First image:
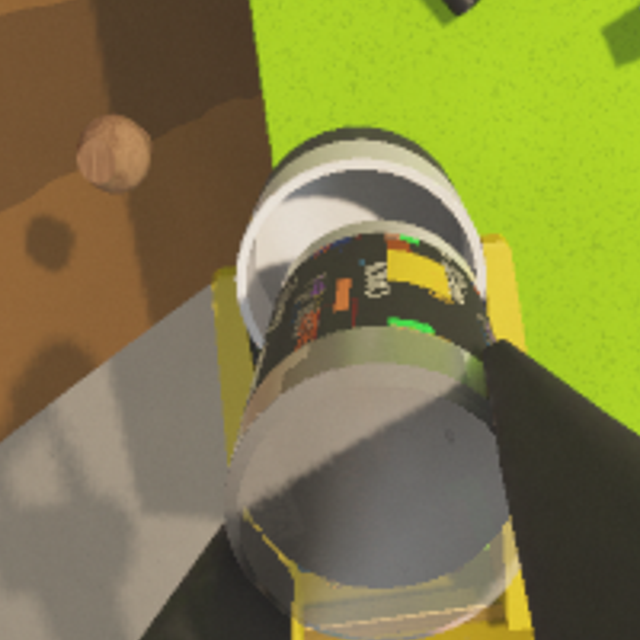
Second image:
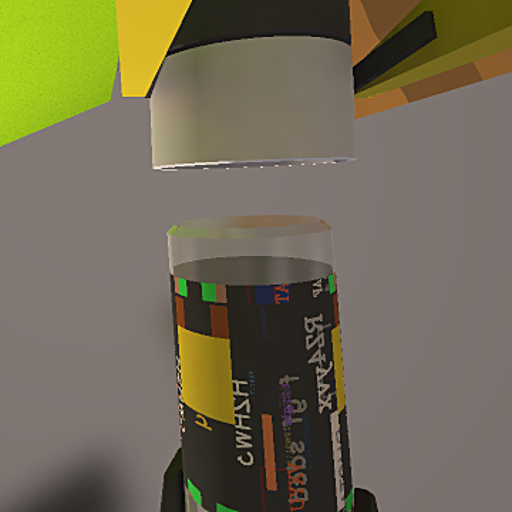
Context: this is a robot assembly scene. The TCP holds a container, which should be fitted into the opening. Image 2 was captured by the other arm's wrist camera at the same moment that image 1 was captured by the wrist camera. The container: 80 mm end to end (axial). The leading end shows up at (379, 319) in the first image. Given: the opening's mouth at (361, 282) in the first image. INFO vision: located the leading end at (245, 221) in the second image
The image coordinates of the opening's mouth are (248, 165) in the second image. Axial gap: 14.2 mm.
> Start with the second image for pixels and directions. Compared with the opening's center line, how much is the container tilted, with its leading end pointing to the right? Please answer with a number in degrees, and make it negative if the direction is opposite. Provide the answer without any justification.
-2

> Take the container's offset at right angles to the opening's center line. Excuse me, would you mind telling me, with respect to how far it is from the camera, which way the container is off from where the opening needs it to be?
Too near the camera

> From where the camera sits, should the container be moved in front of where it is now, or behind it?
behind
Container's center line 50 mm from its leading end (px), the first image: (380, 423)
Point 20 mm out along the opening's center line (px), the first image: (362, 311)
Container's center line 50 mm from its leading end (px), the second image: (259, 420)
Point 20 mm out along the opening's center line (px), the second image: (252, 241)
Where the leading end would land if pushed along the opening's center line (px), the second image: (242, 165)
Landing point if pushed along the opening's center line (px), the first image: (377, 298)
